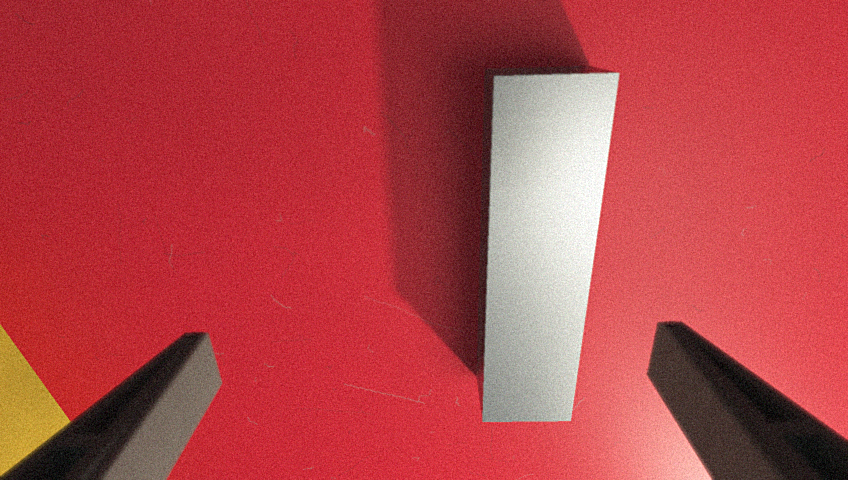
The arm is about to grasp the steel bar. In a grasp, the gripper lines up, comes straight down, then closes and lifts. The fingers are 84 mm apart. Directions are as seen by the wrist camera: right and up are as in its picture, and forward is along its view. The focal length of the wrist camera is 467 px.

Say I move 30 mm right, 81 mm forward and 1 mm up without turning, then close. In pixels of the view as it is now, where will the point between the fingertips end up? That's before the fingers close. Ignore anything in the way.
[509, 295]

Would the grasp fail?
No

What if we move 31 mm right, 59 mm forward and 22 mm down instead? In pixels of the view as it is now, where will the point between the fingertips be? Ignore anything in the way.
[525, 377]

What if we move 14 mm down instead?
[431, 427]

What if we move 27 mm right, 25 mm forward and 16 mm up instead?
[538, 263]

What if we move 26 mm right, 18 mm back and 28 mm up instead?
[599, 197]
